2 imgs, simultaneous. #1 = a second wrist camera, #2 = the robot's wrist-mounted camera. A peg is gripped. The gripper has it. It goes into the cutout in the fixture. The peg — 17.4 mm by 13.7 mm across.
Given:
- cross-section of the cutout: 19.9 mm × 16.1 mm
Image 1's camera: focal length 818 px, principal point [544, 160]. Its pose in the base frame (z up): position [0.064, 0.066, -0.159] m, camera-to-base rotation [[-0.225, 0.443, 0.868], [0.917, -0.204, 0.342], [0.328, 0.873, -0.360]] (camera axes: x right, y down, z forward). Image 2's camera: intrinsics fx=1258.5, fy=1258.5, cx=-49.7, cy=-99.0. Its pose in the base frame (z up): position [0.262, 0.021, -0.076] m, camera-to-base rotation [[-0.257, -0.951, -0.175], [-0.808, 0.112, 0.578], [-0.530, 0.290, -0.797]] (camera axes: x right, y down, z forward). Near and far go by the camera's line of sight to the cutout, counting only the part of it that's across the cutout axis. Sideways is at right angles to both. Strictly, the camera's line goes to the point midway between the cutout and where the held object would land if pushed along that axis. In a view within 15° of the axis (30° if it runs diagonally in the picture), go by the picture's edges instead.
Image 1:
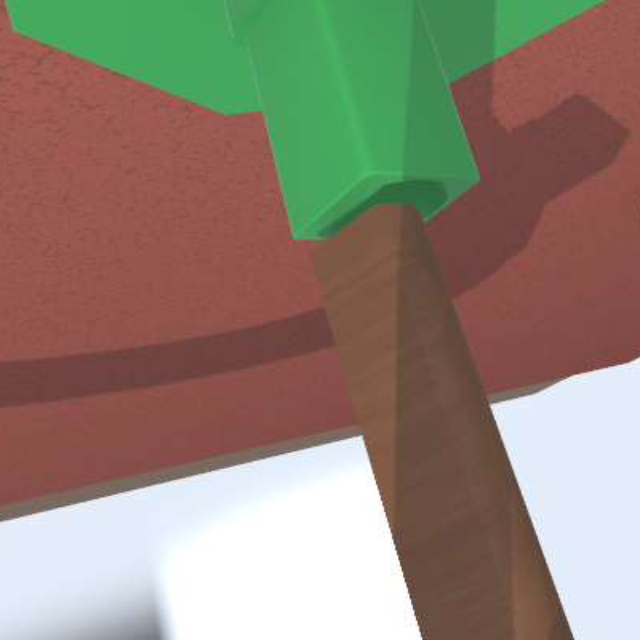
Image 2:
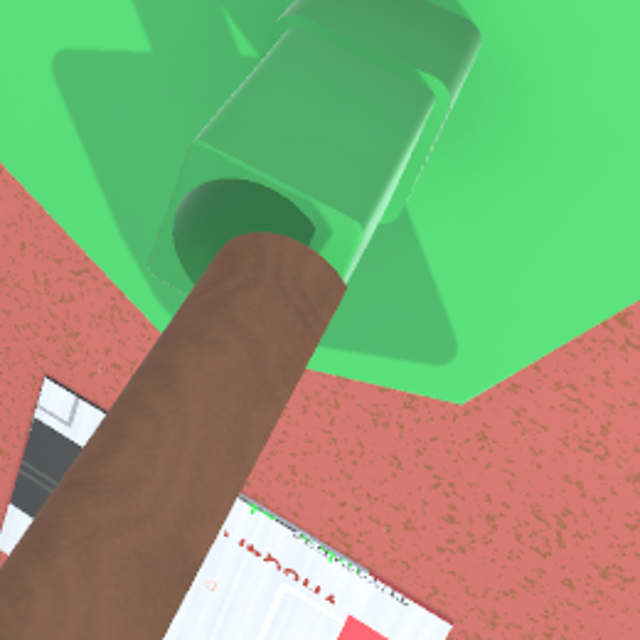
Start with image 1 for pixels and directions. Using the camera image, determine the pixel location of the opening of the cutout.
[388, 209]

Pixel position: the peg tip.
[365, 232]

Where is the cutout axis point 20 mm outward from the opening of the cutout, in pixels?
[423, 330]

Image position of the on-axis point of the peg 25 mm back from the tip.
[417, 391]

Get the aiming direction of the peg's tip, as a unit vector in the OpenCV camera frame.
[-0.37, -0.84, 0.39]

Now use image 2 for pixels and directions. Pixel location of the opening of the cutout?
[248, 251]

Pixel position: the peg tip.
[281, 296]

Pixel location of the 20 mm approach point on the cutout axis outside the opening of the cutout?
[186, 344]

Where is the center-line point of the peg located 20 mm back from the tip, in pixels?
[216, 405]

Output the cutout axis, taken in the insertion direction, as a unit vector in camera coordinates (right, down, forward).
[0.53, -0.29, 0.80]

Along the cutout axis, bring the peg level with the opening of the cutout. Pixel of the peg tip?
[292, 278]

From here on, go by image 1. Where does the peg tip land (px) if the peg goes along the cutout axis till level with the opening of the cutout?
[358, 208]

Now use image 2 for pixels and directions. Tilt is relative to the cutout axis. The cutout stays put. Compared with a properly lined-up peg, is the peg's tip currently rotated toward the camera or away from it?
The tip is rotated 3.5° toward the camera.

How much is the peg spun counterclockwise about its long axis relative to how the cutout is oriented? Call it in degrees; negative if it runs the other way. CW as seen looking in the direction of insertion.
-11.5

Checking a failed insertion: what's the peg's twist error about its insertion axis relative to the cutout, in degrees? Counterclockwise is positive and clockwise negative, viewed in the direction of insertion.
-11.5°
